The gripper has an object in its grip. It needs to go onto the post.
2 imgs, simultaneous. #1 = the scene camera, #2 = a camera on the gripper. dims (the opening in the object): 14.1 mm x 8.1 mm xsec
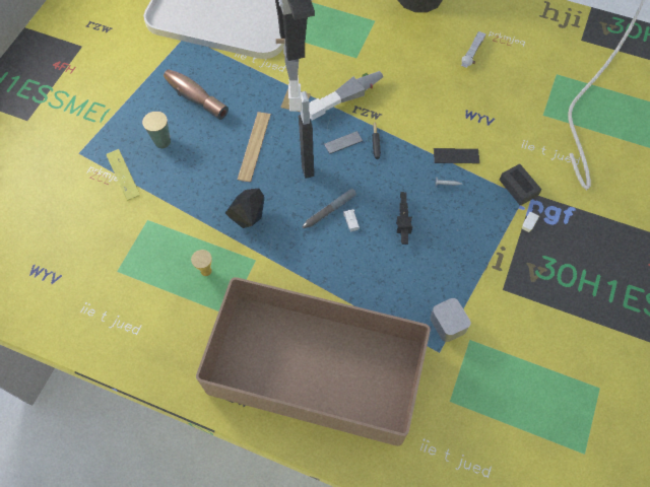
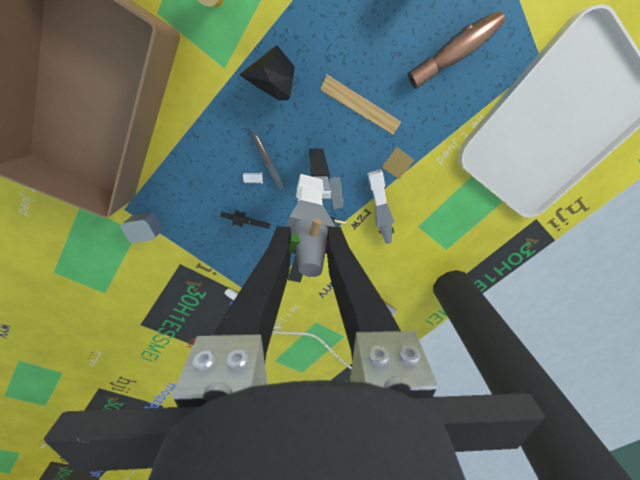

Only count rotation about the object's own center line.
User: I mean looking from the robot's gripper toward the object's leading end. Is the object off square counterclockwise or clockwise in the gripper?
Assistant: clockwise
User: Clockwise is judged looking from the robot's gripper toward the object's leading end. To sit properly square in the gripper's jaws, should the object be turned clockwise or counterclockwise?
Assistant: counterclockwise
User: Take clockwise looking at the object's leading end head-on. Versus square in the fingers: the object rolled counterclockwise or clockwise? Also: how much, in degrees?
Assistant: counterclockwise, 13.8 degrees
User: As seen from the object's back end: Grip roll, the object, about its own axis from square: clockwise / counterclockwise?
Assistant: clockwise
